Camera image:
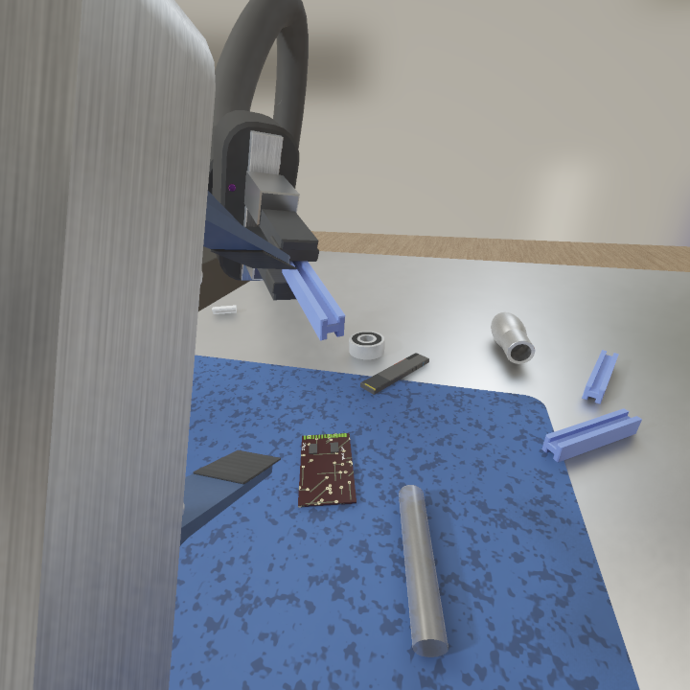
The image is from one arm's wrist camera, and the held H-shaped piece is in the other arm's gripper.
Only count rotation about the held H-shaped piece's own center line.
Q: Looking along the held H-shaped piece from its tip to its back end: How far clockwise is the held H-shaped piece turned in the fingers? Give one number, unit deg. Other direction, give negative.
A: -10
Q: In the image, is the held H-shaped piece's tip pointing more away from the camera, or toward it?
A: Toward
